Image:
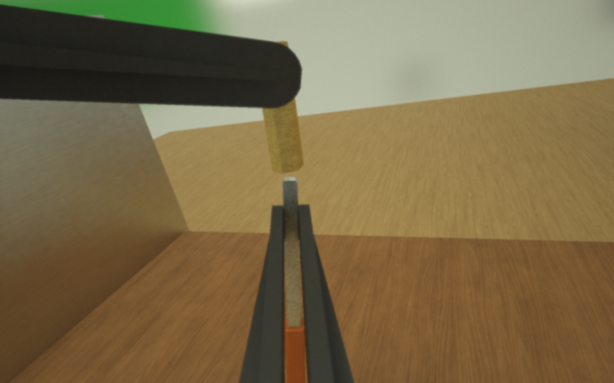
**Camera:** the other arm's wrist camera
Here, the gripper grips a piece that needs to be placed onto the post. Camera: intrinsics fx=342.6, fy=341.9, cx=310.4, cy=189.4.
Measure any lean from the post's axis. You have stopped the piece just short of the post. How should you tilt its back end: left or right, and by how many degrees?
Right, 6°
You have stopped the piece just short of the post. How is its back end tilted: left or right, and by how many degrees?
Left, 6°
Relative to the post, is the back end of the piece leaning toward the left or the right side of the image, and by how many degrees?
Toward the left side, 6 degrees
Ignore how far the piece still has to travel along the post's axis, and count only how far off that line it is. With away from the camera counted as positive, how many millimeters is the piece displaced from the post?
-4.5 mm
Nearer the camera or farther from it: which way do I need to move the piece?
Farther from it.
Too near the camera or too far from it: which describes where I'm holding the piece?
Too near the camera.
